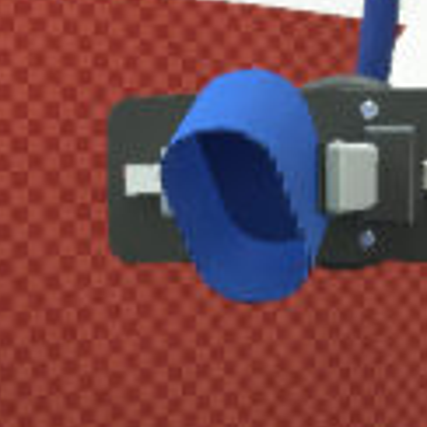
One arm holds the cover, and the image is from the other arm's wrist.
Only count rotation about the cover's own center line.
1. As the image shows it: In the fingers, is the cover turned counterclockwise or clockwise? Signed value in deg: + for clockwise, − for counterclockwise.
-12
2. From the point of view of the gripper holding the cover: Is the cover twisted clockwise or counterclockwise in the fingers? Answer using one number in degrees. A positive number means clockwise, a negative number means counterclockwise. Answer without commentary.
12
